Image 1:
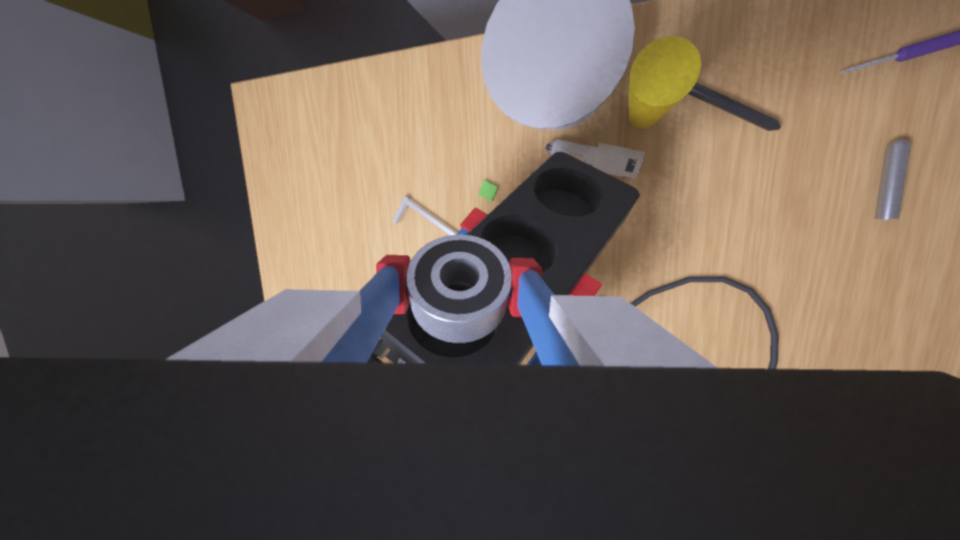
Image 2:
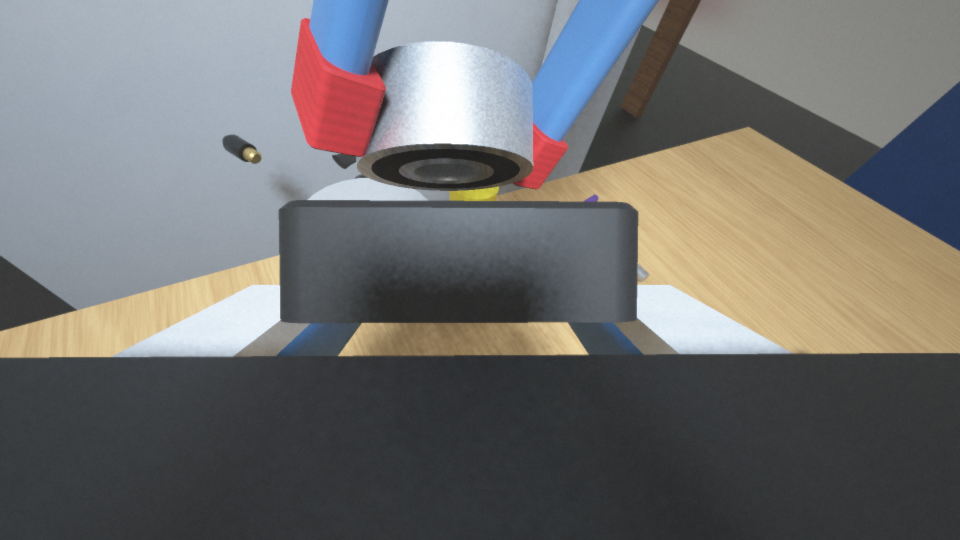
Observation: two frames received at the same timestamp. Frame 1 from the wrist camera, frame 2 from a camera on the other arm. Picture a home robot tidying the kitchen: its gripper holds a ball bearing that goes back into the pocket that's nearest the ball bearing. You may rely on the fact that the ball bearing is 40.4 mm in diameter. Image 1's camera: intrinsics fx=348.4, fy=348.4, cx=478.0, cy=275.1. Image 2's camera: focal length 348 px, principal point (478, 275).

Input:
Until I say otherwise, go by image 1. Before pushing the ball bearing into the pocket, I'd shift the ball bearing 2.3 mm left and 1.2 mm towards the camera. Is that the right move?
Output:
Yes. It's already straight, so go ahead.
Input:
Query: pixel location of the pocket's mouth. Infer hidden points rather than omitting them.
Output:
(453, 313)
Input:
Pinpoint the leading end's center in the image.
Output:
(459, 298)
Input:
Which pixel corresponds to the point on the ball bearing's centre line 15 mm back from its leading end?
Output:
(459, 278)
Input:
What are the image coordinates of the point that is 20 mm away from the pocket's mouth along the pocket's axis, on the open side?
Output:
(453, 290)
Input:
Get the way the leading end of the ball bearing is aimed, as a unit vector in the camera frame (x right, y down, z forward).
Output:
[-0.05, 0.56, 0.83]
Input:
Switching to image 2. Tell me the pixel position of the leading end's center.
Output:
(447, 172)
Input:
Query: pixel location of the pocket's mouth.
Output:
(441, 220)
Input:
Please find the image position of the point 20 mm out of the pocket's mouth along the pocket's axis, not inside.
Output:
(441, 133)
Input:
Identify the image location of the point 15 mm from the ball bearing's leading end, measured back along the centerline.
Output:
(445, 108)
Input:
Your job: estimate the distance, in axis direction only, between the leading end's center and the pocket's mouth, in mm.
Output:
11.6 mm
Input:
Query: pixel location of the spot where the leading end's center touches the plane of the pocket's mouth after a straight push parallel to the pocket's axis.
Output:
(447, 222)
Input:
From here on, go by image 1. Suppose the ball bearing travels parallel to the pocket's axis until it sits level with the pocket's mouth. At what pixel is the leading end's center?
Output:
(458, 311)
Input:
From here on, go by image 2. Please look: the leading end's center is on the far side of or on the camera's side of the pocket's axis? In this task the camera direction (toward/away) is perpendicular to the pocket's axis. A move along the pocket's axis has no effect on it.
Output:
far side
